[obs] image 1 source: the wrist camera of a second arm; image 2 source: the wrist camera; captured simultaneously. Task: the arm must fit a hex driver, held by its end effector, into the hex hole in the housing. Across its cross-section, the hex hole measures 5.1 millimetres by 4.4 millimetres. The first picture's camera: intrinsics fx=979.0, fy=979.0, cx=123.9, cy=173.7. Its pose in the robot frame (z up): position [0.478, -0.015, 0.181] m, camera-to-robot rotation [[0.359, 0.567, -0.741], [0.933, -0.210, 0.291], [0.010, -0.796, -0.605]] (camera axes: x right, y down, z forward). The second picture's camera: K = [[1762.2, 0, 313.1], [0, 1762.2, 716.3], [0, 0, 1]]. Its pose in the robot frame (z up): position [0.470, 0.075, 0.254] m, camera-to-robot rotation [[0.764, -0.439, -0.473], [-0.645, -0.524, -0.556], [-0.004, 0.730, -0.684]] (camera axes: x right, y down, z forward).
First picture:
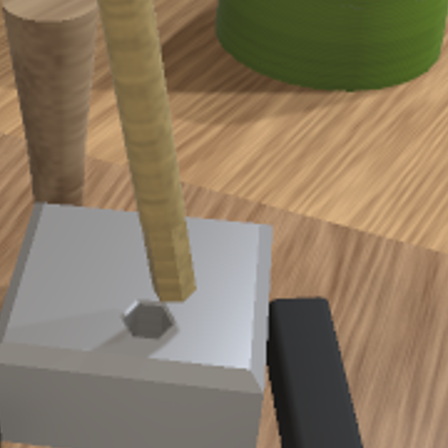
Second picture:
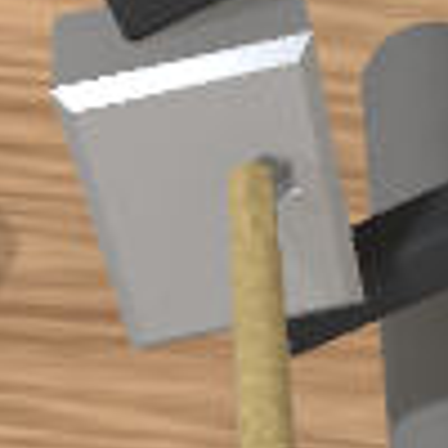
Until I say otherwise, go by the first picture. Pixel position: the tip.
(174, 290)
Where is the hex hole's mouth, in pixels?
(147, 319)
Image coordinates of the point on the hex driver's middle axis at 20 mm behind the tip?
(147, 131)
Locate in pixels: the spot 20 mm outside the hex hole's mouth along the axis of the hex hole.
(149, 176)
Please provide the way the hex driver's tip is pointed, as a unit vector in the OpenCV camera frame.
[0.15, 0.78, 0.60]
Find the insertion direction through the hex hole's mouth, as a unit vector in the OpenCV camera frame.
[0.01, 0.74, 0.67]
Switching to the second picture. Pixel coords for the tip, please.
(251, 178)
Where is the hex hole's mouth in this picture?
(269, 182)
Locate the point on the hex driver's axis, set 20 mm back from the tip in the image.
(260, 335)
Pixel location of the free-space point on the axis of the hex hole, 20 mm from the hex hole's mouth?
(285, 304)
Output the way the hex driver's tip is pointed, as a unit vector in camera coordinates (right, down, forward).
[-0.06, -0.82, 0.57]
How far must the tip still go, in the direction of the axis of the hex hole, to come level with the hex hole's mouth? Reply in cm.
0.3 cm
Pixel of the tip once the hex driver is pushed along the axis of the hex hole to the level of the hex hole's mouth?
(249, 160)
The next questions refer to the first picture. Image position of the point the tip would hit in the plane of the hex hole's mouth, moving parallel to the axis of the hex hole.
(174, 311)
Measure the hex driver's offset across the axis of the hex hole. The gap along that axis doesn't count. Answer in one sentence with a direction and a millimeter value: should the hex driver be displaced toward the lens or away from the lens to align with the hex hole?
It should be displaced 1 mm toward the lens.
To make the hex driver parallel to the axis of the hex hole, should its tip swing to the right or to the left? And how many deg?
8 degrees left
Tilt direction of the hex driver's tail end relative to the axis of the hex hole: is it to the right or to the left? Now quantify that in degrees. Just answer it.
8 degrees left
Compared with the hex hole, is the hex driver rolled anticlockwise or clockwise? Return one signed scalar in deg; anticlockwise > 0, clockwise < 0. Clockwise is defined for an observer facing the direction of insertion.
-1
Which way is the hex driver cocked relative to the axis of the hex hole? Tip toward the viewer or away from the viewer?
Toward
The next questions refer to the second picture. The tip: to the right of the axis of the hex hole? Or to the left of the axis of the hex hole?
Left
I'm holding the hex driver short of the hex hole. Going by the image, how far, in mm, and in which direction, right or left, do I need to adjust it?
2 mm, right
